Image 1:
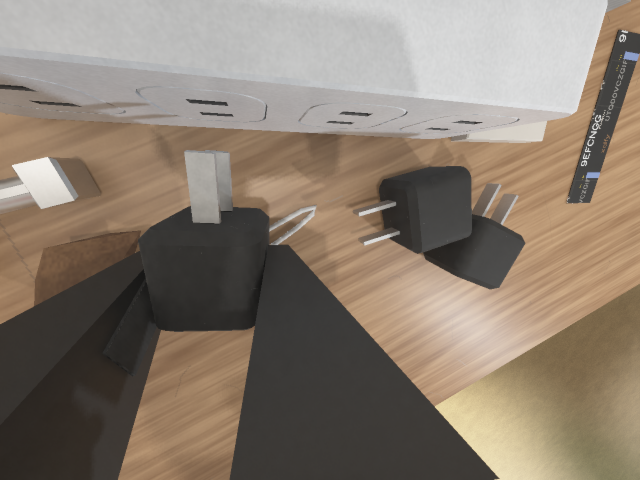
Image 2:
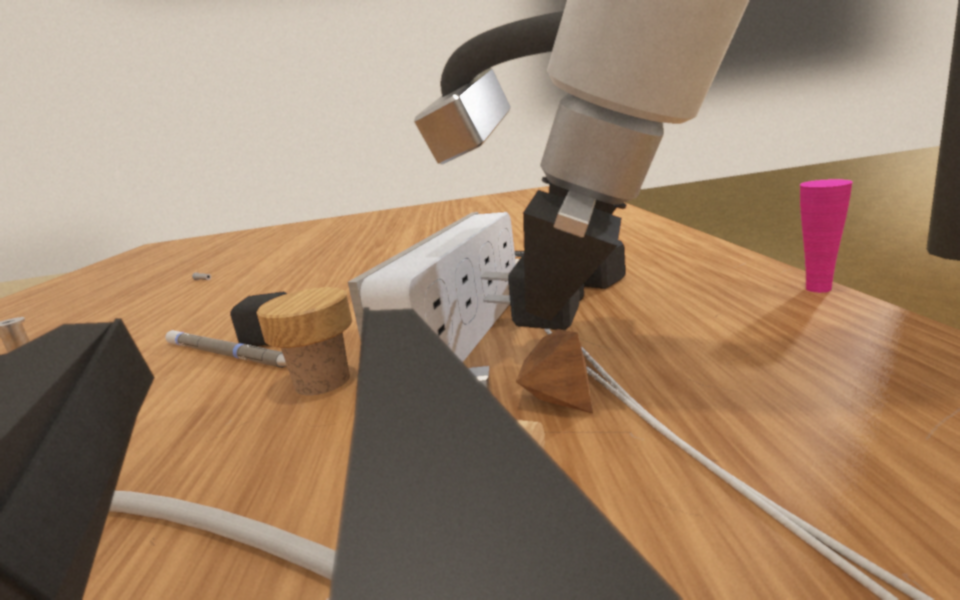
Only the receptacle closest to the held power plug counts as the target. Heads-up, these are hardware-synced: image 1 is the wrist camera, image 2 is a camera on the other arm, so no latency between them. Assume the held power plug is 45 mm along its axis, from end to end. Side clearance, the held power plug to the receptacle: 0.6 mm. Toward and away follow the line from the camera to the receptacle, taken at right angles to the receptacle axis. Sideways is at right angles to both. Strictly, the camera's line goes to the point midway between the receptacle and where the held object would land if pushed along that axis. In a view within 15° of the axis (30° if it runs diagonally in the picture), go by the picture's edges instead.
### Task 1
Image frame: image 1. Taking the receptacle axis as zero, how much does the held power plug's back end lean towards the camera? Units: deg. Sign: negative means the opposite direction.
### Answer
-5
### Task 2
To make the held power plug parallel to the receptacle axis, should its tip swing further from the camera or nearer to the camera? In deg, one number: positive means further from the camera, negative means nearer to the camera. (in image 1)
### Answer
+5
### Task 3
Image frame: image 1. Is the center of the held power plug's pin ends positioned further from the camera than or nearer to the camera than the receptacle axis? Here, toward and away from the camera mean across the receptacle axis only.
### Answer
Nearer
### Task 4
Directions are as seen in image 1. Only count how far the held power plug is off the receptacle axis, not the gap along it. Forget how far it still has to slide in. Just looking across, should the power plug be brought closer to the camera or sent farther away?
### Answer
farther away
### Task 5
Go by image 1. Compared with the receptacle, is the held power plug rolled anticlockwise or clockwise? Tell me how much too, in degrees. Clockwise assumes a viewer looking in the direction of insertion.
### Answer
Anticlockwise, 8°
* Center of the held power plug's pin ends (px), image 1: (209, 150)
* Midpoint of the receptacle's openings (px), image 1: (212, 109)
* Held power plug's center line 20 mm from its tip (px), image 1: (216, 226)
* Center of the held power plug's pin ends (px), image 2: (483, 286)
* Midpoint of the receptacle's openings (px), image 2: (466, 291)
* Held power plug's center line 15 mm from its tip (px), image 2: (512, 288)
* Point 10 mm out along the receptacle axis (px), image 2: (485, 290)
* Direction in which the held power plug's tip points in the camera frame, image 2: [-0.93, -0.07, 0.36]
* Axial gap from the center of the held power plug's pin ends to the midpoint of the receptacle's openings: 10.0 mm
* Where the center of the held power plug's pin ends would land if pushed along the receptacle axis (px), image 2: (465, 287)
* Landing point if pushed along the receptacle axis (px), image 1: (204, 106)
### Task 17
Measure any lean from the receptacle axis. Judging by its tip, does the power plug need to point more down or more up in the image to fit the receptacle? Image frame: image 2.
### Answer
down
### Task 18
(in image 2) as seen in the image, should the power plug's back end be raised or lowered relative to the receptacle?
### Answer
it should be raised.
